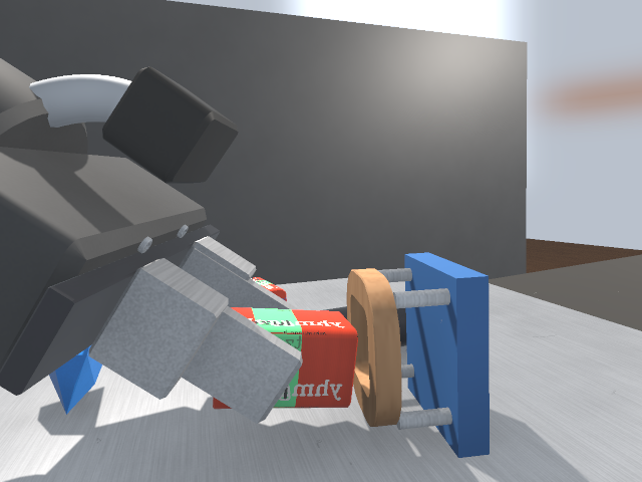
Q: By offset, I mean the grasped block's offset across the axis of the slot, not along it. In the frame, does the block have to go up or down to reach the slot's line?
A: It has to go up in the frame.
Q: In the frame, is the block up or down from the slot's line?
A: It's down from the line in the frame.
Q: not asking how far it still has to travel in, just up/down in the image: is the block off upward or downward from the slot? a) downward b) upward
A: a
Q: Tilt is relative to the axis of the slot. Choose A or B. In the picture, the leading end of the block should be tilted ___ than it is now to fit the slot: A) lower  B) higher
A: B
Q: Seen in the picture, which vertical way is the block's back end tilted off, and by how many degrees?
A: Up, 6°
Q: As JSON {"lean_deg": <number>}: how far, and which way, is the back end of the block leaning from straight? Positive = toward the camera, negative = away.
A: {"lean_deg": 9}
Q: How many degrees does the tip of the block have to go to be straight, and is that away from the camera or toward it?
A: 9°, toward the camera
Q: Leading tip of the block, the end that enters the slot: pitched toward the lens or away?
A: Away
